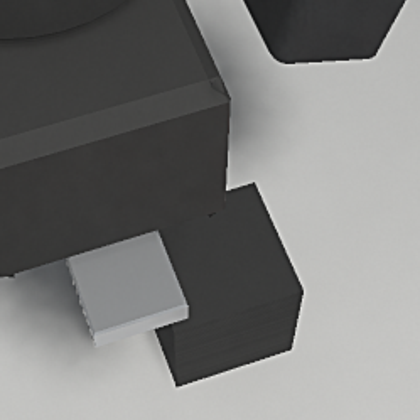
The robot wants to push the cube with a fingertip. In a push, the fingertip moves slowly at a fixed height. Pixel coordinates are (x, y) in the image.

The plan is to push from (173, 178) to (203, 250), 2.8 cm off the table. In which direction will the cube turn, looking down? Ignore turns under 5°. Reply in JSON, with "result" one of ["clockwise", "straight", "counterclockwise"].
{"result": "straight"}
